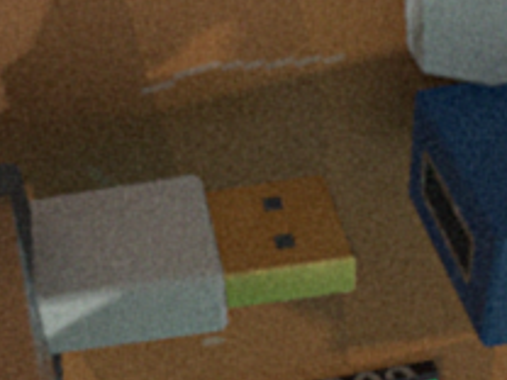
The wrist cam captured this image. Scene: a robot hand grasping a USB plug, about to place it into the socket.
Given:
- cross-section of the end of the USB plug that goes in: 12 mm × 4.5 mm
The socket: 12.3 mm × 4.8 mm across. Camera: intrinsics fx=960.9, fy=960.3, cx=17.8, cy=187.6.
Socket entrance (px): (446, 214)
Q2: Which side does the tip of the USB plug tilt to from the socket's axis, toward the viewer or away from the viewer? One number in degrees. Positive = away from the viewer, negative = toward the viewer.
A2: 0
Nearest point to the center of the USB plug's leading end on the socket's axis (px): (339, 230)
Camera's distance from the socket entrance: 9.9 cm
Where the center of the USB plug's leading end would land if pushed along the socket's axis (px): (445, 213)
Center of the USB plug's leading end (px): (339, 230)
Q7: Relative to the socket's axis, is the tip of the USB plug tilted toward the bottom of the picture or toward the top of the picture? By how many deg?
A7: 0°
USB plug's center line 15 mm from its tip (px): (182, 253)
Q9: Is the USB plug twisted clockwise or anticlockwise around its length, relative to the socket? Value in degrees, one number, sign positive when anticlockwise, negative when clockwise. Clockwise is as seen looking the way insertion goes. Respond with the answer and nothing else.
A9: 0
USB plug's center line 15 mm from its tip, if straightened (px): (182, 254)
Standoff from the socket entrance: 0.010 m
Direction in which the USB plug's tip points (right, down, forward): [0.98, -0.16, -0.13]
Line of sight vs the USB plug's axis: 79°
